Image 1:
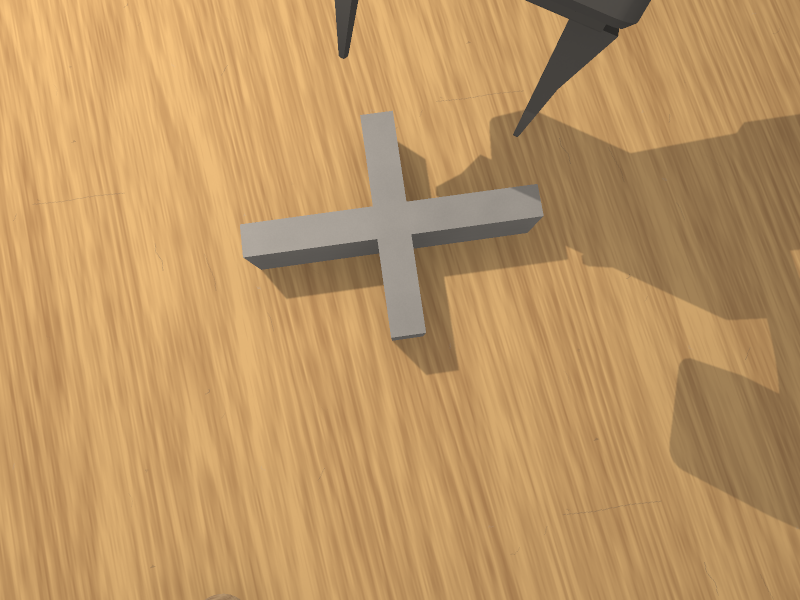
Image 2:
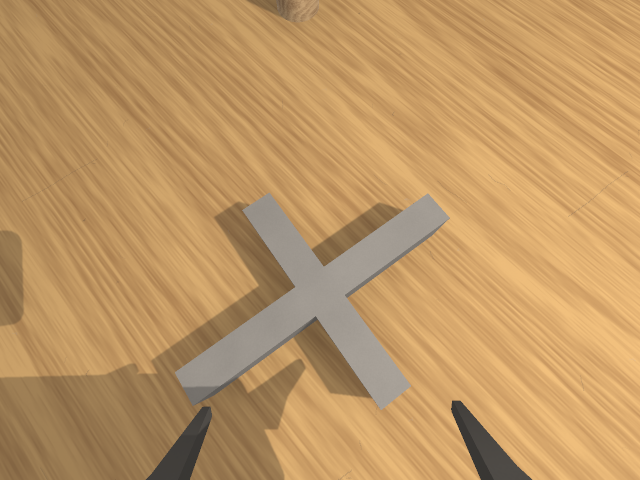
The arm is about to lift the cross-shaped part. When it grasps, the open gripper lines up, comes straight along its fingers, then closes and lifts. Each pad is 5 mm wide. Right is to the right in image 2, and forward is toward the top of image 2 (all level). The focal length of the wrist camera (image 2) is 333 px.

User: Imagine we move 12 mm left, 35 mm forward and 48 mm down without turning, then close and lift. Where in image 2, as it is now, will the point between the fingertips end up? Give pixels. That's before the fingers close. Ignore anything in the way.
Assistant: (307, 315)

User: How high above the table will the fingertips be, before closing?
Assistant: 31 mm

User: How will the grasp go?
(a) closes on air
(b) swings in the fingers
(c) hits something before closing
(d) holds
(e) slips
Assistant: e
